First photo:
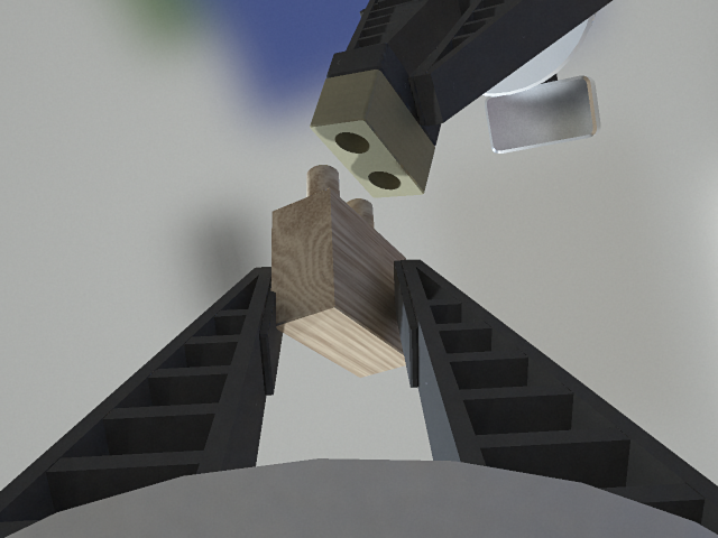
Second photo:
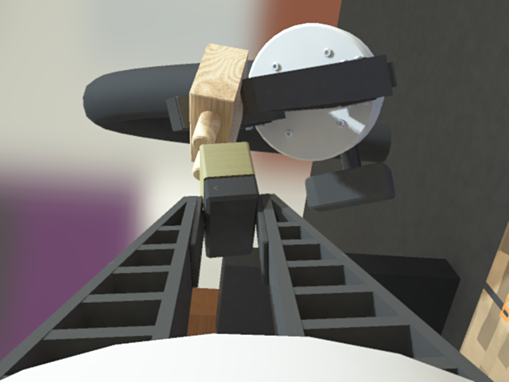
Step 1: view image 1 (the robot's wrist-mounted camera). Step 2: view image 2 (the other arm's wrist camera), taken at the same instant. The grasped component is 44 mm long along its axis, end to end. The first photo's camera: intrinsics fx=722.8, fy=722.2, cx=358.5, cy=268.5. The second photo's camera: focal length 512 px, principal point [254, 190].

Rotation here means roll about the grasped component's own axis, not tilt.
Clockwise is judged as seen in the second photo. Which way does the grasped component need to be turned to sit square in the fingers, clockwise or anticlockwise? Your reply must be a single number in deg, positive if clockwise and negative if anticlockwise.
-30

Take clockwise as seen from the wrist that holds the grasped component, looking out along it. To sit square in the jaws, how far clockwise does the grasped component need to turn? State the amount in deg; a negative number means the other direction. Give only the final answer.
30

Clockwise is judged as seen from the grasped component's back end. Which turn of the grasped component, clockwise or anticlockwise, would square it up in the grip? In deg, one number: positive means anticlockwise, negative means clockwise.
-30

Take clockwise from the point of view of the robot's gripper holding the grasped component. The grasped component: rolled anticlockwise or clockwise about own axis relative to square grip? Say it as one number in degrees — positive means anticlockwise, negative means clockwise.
30
